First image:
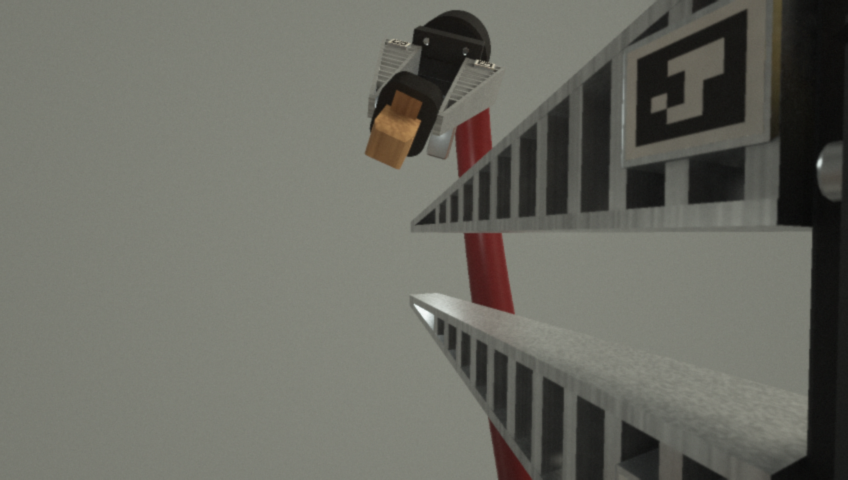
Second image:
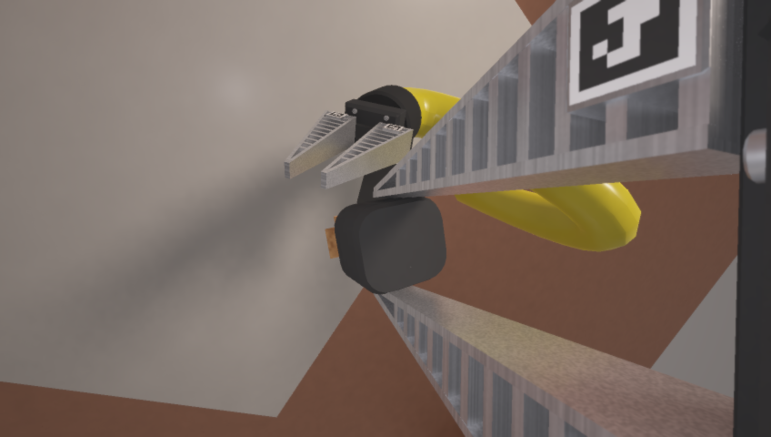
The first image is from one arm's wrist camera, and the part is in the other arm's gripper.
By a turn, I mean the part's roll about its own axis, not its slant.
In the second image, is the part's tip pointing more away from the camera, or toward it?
away

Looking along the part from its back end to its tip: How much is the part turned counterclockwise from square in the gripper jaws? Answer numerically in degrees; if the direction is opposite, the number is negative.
+12.1

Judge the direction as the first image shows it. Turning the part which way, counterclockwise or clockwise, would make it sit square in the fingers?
counterclockwise
